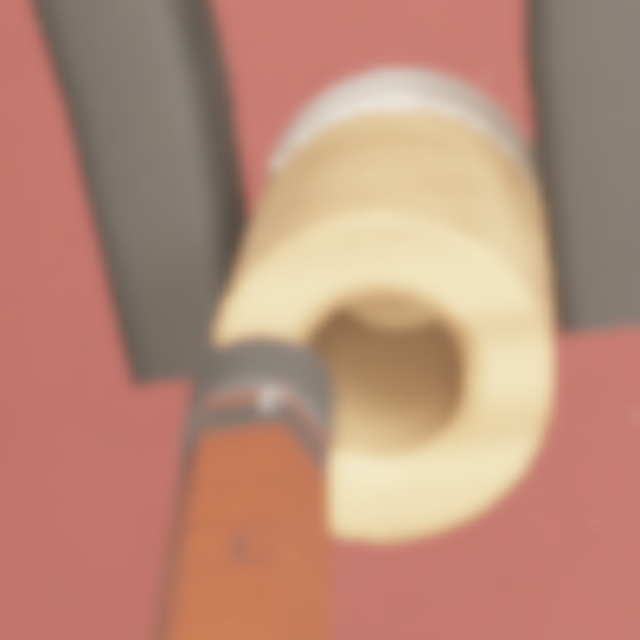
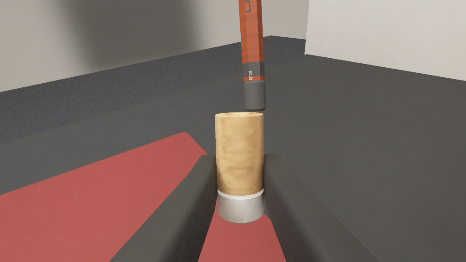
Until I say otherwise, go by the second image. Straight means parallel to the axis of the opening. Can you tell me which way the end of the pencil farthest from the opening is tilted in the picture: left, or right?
Left
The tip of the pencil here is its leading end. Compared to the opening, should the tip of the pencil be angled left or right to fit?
Left.
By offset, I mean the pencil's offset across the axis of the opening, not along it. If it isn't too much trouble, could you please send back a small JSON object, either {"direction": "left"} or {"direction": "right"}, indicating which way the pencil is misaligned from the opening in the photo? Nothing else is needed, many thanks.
{"direction": "right"}
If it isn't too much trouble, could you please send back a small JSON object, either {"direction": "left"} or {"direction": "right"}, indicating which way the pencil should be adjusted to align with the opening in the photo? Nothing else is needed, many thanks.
{"direction": "left"}
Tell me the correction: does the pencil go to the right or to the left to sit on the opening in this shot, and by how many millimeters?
To the left, 7.7 millimeters
